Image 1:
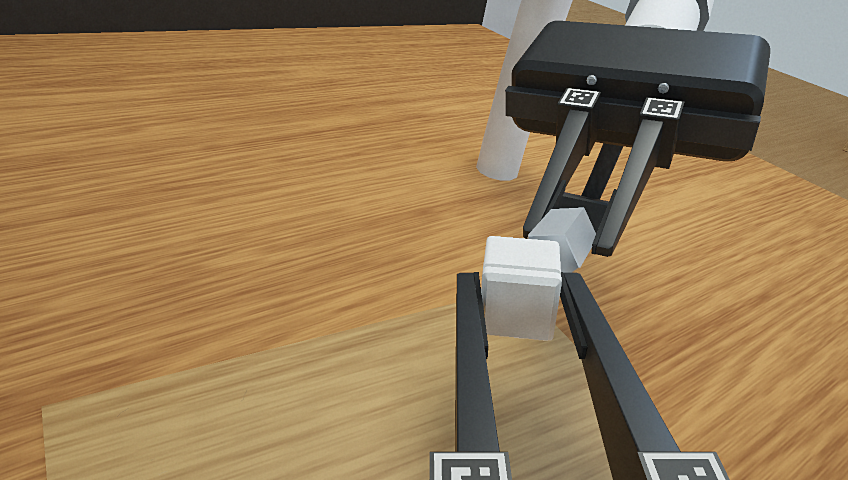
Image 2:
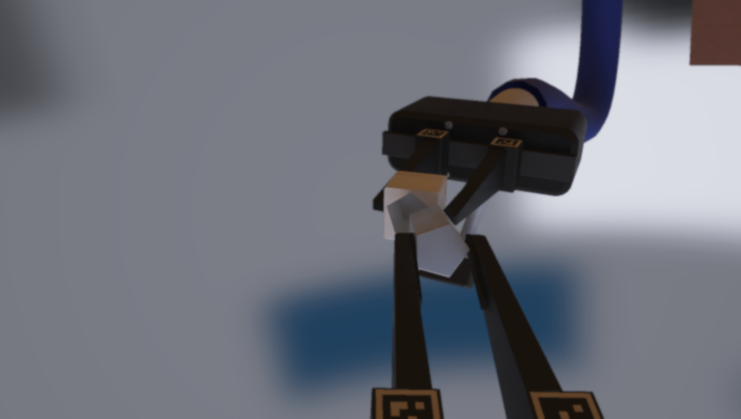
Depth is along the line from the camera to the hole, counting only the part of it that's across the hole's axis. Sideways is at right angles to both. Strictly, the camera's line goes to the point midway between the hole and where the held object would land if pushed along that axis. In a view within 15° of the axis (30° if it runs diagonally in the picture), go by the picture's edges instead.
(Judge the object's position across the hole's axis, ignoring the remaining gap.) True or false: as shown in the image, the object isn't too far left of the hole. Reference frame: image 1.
True
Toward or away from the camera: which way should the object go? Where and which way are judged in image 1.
Away from the camera
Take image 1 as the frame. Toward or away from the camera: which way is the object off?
Toward the camera
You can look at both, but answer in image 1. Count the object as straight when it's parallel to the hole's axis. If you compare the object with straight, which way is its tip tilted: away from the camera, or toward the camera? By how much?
Toward the camera, 12.7 degrees
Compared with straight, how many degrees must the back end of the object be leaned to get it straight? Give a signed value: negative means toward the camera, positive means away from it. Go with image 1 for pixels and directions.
-12.7°
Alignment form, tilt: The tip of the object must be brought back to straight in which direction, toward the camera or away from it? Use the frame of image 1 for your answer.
The tip must be brought back 12.7° away from the camera.
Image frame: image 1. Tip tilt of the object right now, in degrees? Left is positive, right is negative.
+15.5°
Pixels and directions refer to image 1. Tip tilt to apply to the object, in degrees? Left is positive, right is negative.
-15.5°
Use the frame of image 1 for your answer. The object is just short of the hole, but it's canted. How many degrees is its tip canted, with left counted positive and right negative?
+15.5°
